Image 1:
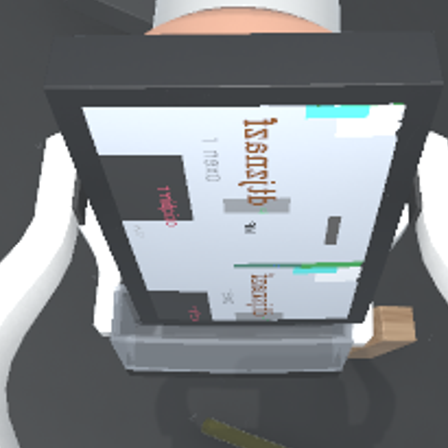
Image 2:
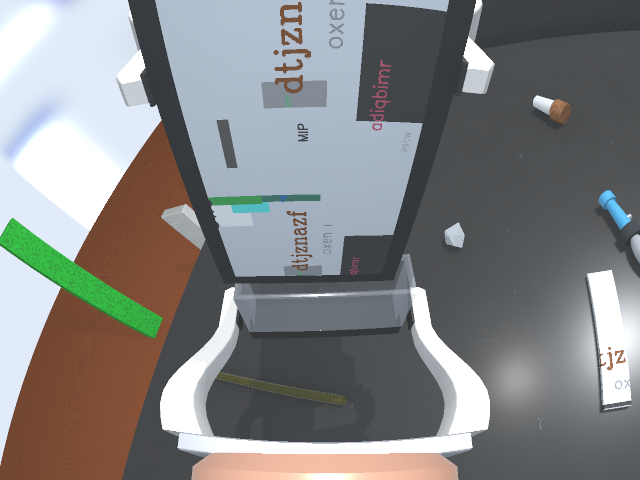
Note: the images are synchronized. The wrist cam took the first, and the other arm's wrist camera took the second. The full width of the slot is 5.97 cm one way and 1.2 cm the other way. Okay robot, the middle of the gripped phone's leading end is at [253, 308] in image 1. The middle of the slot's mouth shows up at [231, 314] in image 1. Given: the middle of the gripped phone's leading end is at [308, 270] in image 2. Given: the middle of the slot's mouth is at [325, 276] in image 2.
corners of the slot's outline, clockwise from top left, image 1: [122, 291], [342, 292], [344, 334], [119, 332]
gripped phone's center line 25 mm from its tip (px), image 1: [251, 273]
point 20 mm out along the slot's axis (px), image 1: [230, 288]
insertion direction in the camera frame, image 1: [0.00, 0.64, 0.77]
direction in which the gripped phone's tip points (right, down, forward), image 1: [0.02, 0.64, 0.77]
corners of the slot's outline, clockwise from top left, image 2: [243, 264], [405, 258], [410, 287], [240, 292]
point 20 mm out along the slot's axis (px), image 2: [325, 242]
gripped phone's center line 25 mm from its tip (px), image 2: [307, 224]
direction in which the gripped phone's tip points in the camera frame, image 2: [-0.01, 0.59, 0.80]
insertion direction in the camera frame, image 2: [0.01, 0.60, 0.80]
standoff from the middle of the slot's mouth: 4.5 mm
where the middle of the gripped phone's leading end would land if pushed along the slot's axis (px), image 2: [309, 277]
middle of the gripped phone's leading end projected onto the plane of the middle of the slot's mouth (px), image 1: [253, 313]

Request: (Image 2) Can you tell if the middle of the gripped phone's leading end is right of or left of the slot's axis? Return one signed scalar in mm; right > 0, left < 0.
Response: -5.7

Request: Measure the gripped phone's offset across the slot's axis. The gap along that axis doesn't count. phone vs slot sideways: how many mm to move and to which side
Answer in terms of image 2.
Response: 5.7 mm, right

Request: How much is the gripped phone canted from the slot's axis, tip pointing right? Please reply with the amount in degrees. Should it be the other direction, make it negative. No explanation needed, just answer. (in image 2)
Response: -1.2

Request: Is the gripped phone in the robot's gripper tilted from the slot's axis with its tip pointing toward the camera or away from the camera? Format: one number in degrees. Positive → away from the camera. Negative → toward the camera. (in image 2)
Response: +0.3
